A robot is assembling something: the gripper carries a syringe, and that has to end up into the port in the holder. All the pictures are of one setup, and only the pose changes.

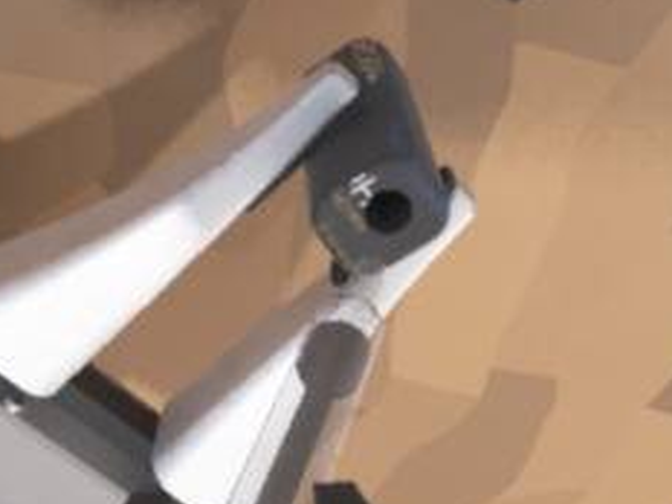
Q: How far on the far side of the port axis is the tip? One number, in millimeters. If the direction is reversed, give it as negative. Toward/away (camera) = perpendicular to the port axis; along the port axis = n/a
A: 2.5
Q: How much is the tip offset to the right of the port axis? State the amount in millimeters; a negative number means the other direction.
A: -4.1
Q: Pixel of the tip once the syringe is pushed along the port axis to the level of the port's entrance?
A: [365, 231]

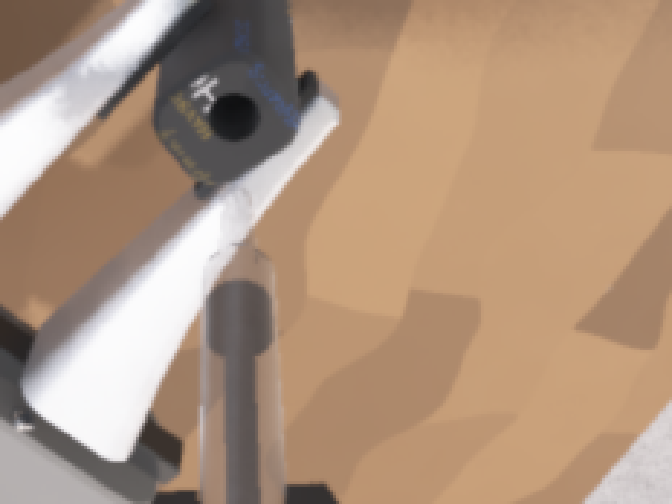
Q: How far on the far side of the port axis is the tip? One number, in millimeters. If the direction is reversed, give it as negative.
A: 7.7
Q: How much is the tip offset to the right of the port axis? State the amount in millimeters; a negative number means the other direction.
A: 0.6
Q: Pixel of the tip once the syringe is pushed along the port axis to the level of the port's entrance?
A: [237, 164]

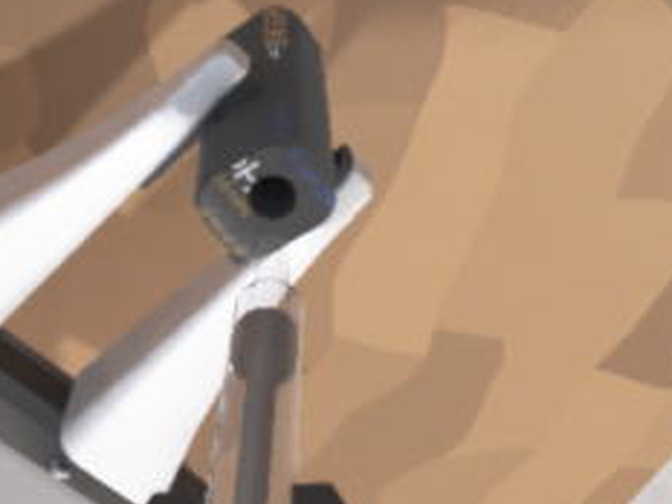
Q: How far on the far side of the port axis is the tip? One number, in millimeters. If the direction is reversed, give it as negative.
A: 3.2
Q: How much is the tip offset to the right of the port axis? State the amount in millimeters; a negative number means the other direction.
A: 0.3
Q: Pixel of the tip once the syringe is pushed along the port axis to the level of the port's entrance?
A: [274, 215]

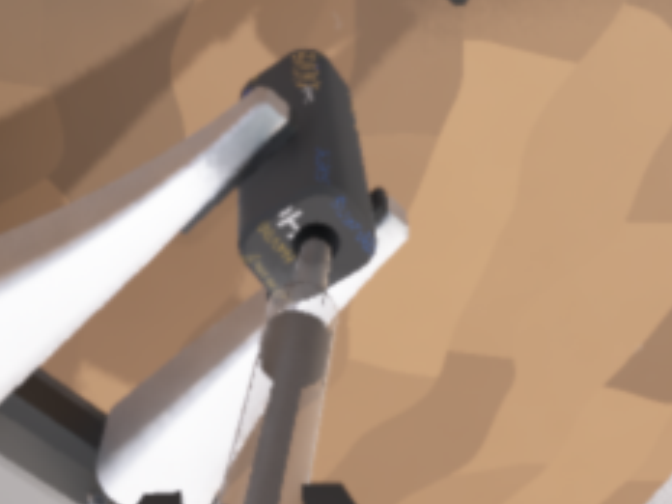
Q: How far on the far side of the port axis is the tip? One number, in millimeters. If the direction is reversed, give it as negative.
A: -4.2
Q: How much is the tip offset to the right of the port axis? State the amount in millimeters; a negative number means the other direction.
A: -0.1
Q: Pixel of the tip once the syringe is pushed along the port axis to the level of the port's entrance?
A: [312, 220]

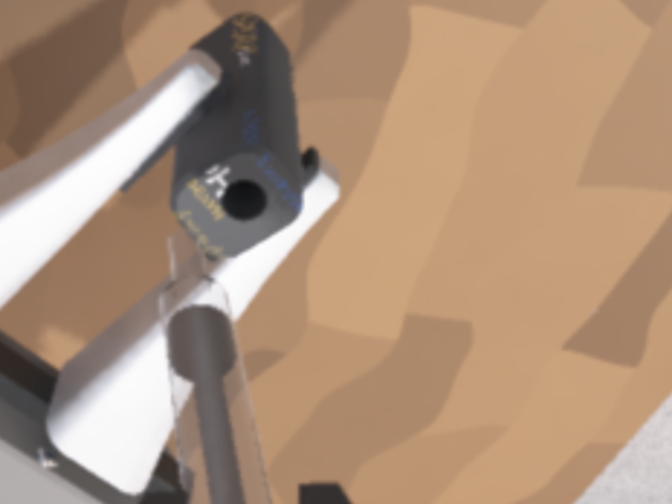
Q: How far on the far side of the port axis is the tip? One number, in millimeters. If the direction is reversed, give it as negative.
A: -3.7
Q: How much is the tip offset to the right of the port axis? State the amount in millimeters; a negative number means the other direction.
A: -9.1
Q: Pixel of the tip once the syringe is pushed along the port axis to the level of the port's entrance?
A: [188, 178]

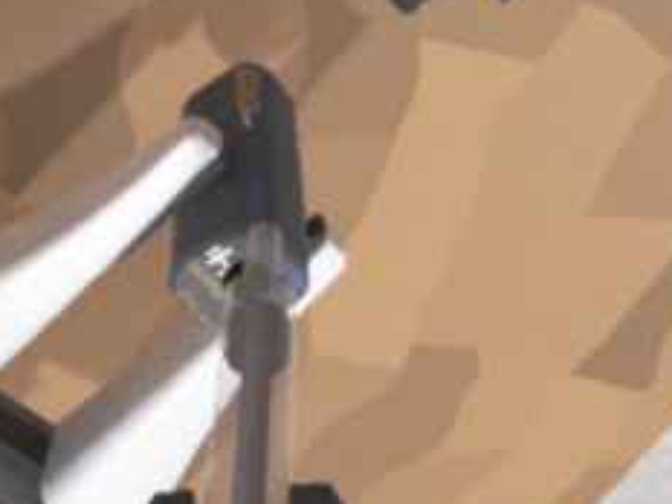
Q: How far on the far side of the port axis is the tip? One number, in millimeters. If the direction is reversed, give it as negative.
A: -9.8
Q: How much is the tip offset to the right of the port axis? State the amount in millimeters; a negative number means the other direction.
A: 2.8
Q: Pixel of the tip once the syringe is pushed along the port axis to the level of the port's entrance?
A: [264, 227]

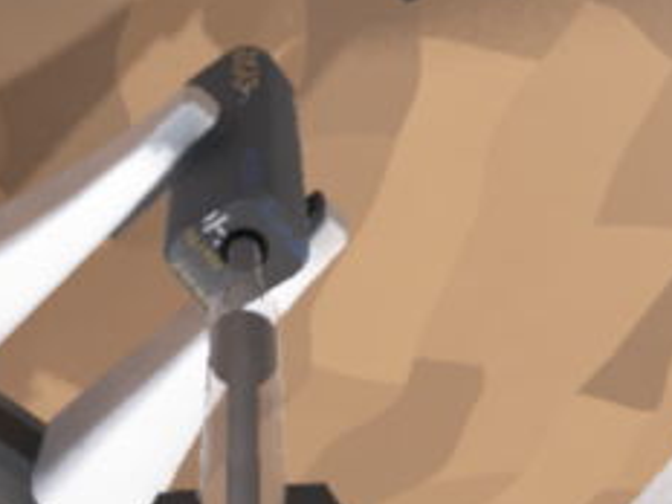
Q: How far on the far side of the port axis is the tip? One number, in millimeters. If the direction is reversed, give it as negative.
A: 0.0
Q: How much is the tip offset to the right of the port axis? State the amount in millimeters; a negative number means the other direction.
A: 0.0
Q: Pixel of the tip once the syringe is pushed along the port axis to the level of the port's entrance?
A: [243, 250]

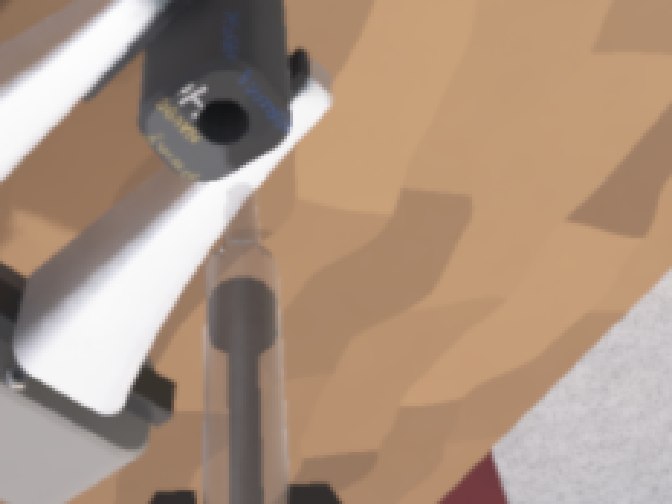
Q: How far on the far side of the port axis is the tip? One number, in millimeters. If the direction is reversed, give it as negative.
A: 7.7
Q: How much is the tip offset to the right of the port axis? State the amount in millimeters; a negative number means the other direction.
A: 2.5
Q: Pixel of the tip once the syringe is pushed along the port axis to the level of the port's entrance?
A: [240, 165]
